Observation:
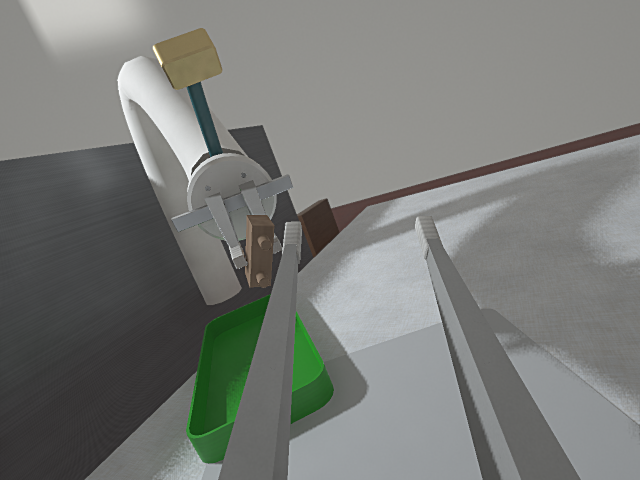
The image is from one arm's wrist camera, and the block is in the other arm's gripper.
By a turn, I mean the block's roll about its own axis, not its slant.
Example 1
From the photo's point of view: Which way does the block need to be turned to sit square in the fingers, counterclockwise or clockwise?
Counterclockwise
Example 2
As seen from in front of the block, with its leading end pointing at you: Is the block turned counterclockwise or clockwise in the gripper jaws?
Clockwise
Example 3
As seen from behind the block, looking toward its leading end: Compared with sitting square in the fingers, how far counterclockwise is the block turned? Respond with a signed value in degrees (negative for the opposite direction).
23
